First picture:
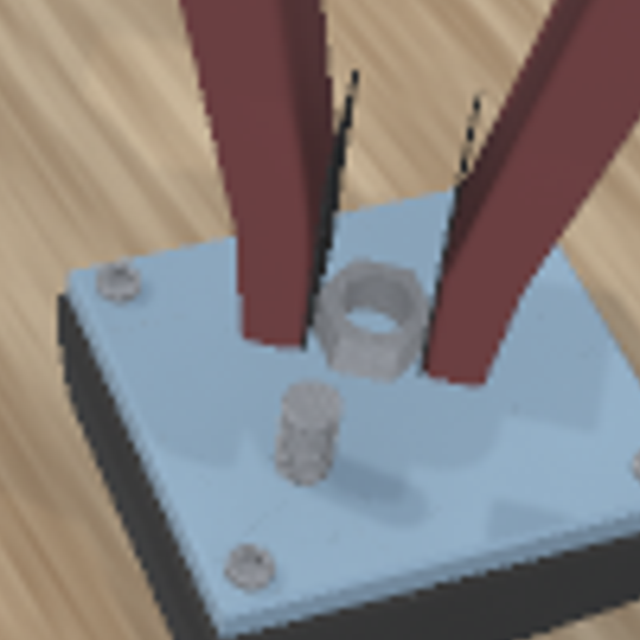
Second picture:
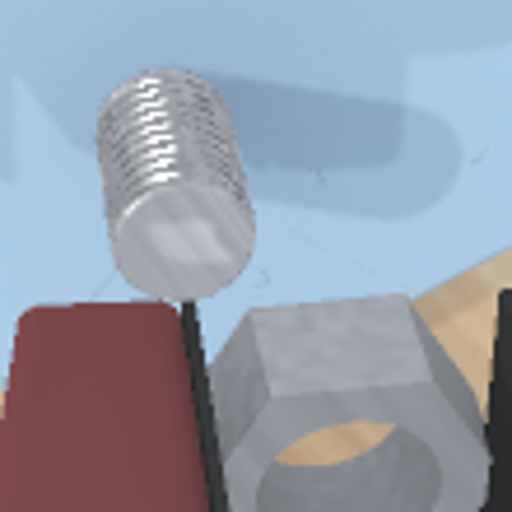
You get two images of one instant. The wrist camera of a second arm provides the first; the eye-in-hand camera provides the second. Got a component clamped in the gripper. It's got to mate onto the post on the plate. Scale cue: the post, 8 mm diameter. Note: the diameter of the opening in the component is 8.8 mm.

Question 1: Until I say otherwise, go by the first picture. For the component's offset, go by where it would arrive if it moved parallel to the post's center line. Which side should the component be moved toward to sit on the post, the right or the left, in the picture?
left

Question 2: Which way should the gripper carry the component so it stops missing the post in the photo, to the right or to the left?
It should carry it to the left.

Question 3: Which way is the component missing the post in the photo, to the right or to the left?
It's missing it to the right.

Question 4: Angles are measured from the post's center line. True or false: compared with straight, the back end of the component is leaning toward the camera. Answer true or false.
true

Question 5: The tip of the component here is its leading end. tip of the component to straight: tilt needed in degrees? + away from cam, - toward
-3°
